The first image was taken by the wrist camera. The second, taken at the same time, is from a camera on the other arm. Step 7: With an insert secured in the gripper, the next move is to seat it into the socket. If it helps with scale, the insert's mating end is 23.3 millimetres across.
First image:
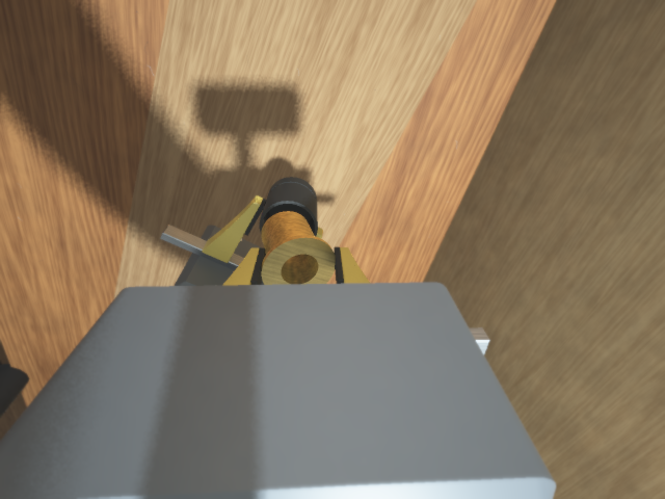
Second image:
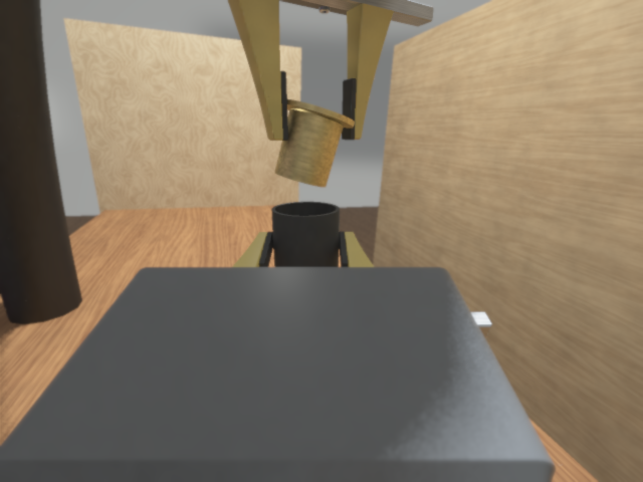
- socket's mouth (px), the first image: (288, 227)
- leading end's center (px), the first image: (285, 232)
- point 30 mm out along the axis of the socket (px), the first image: (284, 259)
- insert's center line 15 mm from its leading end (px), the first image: (292, 250)
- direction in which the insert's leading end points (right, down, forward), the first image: [-0.31, -0.57, 0.76]
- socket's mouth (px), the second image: (305, 208)
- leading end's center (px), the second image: (300, 179)
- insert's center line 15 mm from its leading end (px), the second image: (309, 145)
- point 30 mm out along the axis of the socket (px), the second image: (304, 137)
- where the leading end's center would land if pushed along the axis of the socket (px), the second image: (301, 206)
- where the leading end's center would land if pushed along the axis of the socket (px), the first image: (287, 221)
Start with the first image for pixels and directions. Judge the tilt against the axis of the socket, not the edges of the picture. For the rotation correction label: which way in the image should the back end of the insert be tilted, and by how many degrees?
Left, 16°
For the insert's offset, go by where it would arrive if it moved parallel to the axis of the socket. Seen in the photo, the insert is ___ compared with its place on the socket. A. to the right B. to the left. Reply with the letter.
B
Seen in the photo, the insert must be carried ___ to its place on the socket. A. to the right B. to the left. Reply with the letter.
A
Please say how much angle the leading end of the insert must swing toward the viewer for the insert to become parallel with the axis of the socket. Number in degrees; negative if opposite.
-2
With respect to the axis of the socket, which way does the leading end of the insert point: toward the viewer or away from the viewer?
toward
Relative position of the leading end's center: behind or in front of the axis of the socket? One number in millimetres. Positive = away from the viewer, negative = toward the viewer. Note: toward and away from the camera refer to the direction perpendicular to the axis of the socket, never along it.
-3.6
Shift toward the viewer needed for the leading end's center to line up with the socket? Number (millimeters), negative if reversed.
-3.6
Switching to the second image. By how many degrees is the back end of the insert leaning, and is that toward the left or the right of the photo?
16°, toward the right.
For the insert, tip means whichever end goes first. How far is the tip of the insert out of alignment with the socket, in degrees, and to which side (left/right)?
16 degrees, left
